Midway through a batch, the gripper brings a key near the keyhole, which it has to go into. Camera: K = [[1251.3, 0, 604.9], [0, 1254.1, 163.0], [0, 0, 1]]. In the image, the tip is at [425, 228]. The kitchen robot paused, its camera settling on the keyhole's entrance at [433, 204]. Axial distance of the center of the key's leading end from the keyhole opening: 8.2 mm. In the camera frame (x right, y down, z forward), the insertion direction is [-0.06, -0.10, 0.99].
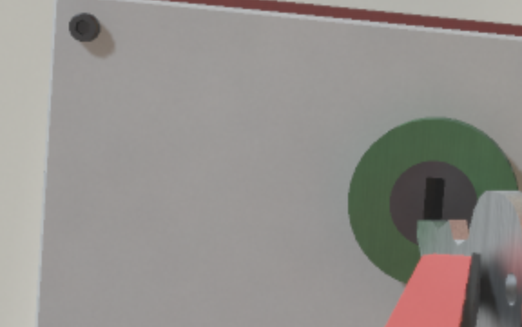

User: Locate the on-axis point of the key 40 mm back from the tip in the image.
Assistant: [515, 282]
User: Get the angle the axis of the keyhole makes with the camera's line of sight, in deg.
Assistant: 8.5 degrees
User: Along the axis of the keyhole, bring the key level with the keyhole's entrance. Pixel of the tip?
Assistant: [429, 220]
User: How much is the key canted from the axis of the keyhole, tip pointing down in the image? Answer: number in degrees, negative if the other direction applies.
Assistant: -2.1
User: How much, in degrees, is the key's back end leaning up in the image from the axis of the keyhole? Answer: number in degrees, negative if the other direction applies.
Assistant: -2.1
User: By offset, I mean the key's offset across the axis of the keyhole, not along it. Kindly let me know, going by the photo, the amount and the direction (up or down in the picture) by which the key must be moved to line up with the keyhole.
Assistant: Up, 2.6 mm
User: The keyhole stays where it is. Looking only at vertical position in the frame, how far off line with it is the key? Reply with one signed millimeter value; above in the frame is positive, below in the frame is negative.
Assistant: -2.6 mm
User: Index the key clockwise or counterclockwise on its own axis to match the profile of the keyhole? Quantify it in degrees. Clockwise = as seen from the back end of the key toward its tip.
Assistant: clockwise, 1.7 degrees
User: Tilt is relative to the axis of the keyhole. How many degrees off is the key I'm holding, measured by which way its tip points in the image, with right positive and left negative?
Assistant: -20.8°
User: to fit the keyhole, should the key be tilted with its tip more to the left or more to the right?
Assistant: right
